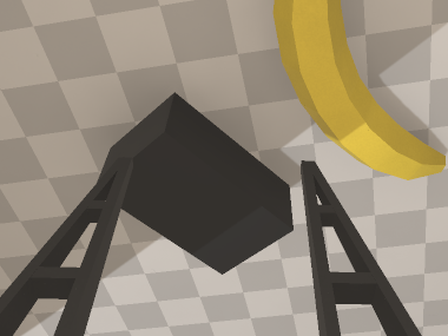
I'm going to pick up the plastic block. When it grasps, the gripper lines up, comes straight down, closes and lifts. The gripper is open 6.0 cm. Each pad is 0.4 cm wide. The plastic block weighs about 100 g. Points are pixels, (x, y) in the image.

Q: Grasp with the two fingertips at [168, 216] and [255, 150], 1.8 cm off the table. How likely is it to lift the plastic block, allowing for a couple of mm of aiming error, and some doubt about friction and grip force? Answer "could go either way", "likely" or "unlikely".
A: could go either way
